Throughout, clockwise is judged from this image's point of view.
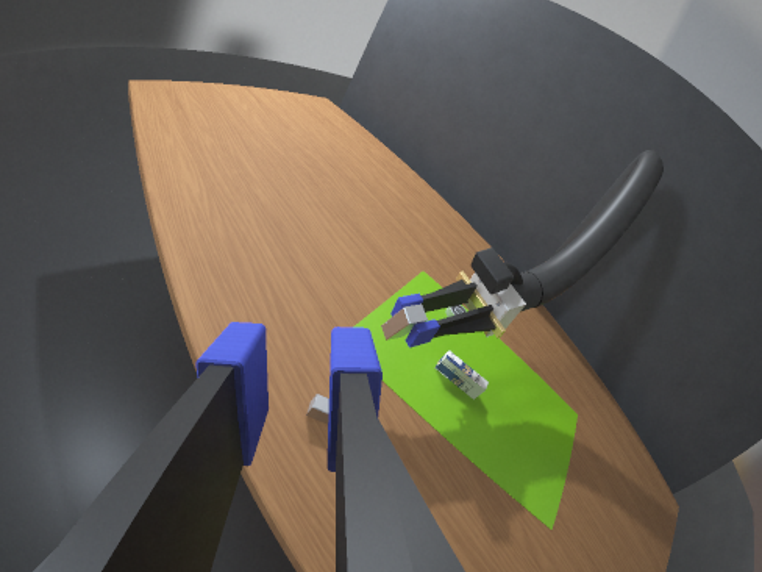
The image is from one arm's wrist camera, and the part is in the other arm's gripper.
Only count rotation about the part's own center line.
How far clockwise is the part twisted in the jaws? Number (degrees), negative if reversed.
+16
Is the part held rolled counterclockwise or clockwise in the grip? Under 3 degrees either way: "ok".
clockwise
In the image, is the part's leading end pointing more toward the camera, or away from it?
toward
